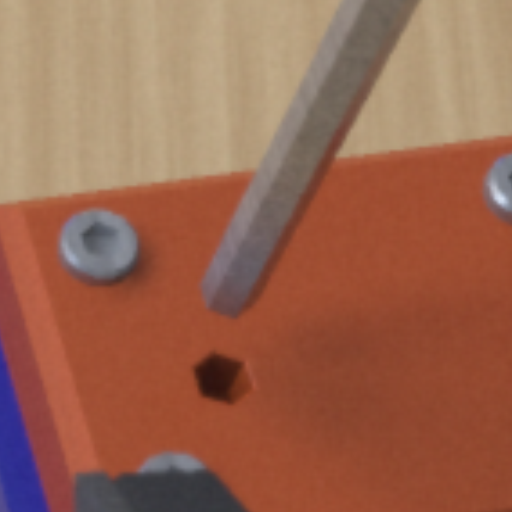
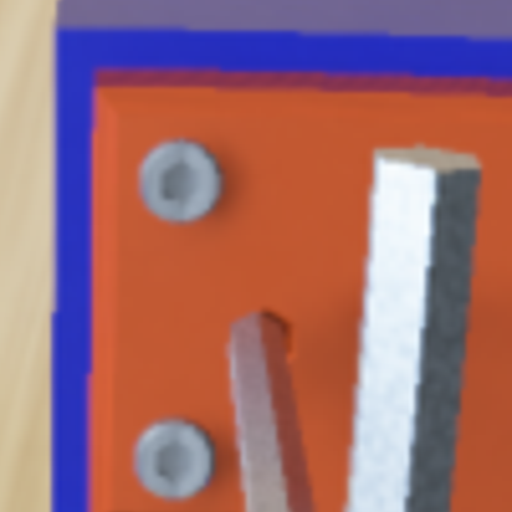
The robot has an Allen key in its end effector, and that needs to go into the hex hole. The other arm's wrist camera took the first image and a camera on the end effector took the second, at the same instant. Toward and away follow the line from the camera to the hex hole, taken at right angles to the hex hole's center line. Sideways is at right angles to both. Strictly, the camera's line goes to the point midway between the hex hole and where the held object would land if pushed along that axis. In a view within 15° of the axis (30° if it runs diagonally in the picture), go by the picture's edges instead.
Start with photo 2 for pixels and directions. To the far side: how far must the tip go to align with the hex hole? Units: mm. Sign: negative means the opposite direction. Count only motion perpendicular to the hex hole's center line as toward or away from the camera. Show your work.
Photo 2: tip at [254, 338], hex hole at [266, 340]
Photo 1: tip at [227, 296], hex hole at [224, 377]
Let g be the gap along the axis, d the offset away from photo 2's camera, and s the offset to the right in photo 2
s ≈ -0.7 mm
In photo 2 it looks -0.2 mm out along the axis: 0.27 g + 0.96 d + 0.01 s = -0.2
In photo 1 it looks 4.6 mm out along the axis: 0.52 g - 0.54 d + 0.66 s = 4.6
Solving: g = 7.4 mm, d = -2.3 mm
So: 2.3
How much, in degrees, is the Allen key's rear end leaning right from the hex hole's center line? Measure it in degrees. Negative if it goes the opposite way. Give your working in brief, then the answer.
Tip at [254, 338]
30 mm back along its center line: [278, 497]
If it were straight, that would be at [278, 497]
The difference has a component of 0.0 px left
At about 19.54 px/mm, that's 0.0 / 19.54 = 0.0 mm
Its rear end leans asin(0.0 / 30) = 0° that way
So: 0
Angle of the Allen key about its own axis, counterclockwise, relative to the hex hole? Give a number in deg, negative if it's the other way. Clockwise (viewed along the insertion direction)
-2
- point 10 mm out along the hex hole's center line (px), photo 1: [265, 302]
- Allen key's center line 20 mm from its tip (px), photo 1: [316, 124]
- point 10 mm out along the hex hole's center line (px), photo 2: [273, 385]
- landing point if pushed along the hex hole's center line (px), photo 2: [250, 307]
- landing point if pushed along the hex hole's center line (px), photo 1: [198, 351]
